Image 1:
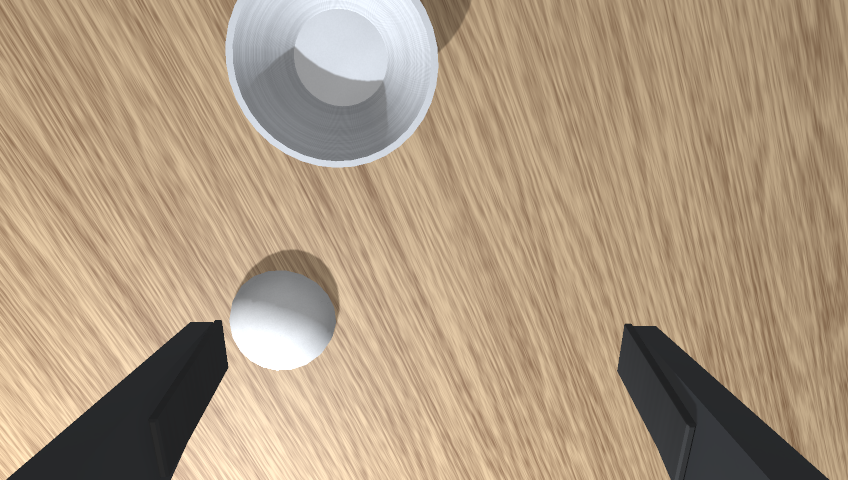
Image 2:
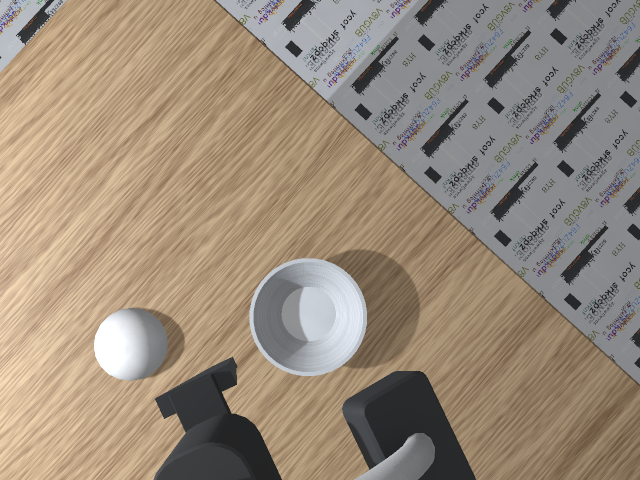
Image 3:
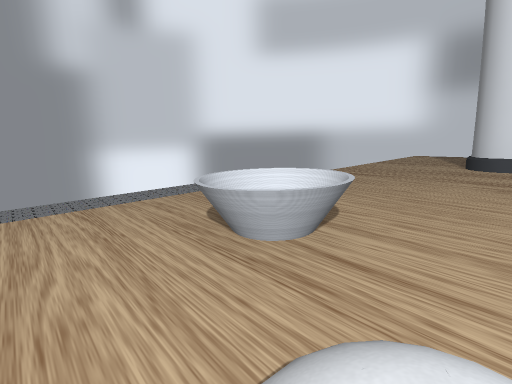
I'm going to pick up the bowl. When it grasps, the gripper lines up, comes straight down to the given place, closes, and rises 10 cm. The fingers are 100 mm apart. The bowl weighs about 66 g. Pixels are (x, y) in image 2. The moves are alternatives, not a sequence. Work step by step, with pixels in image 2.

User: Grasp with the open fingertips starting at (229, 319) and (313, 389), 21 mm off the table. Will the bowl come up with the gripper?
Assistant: Way in: clear.
The fingers overlap it by 15 mm from their tips.
They meet a corner or a slope.
That's too steep for friction to hold.
Answer: No

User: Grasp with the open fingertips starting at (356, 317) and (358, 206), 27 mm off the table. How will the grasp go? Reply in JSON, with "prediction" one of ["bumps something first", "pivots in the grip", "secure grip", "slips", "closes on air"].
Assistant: Way in: a finger hits the bowl at (362, 318).
Answer: {"prediction": "bumps something first"}
